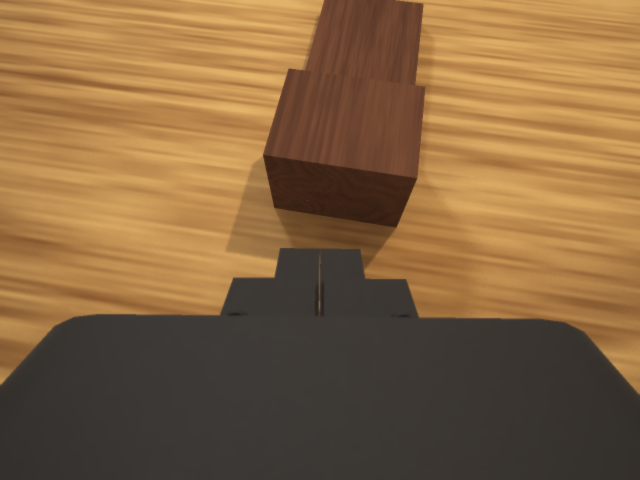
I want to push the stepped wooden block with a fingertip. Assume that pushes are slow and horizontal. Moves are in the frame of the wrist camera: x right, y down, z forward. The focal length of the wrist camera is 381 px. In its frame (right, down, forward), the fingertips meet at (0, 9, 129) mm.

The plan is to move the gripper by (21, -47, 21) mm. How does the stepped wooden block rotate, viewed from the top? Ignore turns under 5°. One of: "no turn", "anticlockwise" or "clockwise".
anticlockwise

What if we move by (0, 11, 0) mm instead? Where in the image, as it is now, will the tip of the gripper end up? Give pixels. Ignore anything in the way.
(319, 298)

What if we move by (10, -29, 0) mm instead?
(349, 182)

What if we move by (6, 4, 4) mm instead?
(338, 276)
